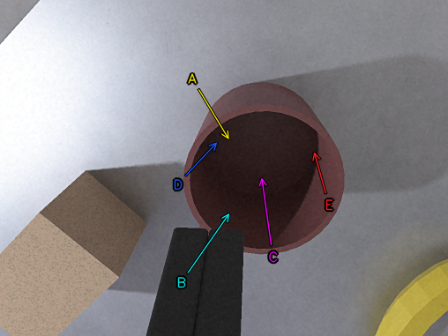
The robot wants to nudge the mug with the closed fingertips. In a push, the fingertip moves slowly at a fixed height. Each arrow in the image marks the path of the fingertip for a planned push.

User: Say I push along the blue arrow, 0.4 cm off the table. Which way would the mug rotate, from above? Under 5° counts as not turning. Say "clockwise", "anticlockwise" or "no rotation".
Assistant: clockwise
